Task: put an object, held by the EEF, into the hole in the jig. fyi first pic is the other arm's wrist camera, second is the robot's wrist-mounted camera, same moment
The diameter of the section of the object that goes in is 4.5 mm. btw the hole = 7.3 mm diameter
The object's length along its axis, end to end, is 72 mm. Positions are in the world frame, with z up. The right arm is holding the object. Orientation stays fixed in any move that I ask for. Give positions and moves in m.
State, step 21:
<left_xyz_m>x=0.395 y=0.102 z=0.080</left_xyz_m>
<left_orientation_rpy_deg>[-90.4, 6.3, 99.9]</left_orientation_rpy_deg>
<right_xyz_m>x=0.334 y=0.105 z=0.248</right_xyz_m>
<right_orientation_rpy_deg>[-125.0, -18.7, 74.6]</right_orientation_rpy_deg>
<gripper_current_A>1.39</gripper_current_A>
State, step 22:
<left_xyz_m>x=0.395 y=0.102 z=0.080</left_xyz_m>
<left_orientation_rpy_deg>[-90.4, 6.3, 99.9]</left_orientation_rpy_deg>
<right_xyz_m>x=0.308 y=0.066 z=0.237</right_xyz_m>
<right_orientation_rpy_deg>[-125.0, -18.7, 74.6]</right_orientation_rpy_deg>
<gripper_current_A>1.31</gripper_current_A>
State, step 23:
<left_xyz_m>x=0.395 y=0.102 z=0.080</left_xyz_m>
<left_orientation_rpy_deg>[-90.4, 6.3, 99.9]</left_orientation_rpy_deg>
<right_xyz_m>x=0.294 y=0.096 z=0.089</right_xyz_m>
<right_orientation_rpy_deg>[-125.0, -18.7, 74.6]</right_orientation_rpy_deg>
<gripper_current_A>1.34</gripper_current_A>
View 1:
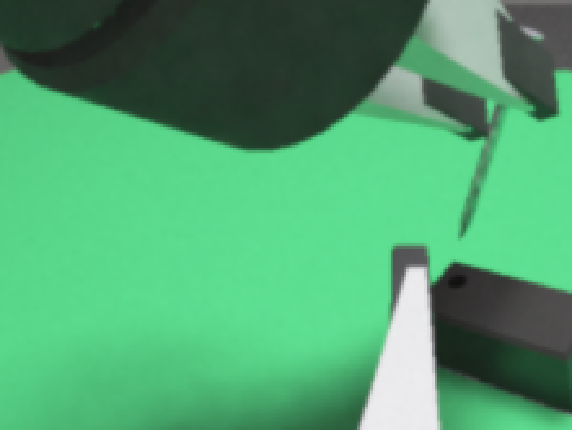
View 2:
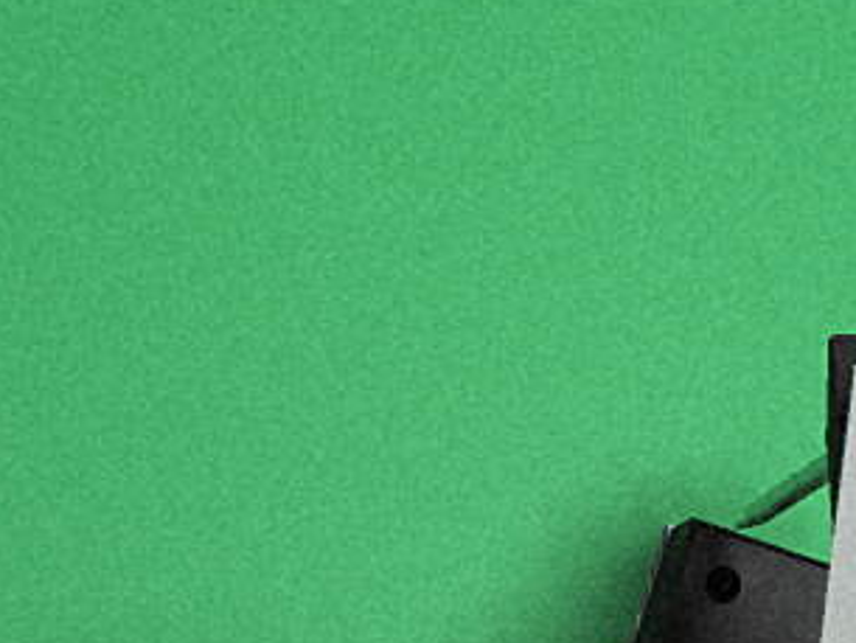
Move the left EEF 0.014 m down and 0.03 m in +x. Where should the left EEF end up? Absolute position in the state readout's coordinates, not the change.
x=0.425 y=0.102 z=0.066
